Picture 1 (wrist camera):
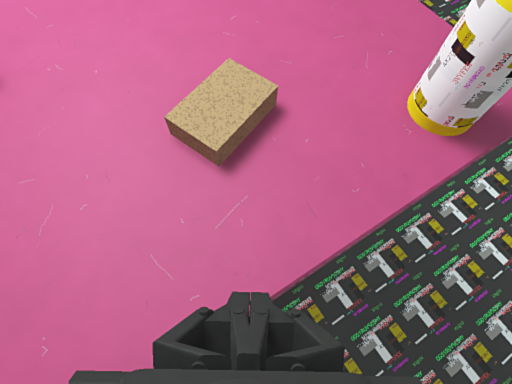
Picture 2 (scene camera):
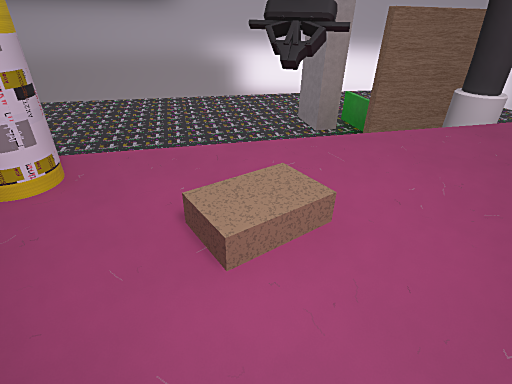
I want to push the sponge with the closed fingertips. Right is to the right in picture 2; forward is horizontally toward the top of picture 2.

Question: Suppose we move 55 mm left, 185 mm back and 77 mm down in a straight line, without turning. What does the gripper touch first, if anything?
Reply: The sponge
